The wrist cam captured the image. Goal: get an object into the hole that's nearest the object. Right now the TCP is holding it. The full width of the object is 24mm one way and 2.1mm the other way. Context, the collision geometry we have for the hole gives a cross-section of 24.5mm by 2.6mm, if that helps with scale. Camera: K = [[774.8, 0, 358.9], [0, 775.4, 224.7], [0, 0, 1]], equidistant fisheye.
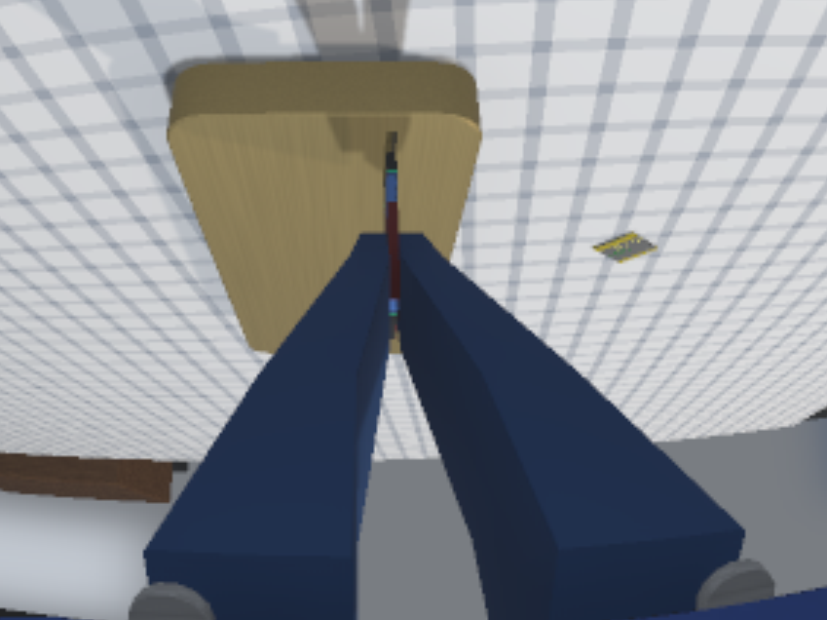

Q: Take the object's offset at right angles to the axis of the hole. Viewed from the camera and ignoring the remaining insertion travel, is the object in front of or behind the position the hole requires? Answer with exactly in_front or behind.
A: in_front
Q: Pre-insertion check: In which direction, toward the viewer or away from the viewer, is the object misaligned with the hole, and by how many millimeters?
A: Toward the viewer, 6.2 mm
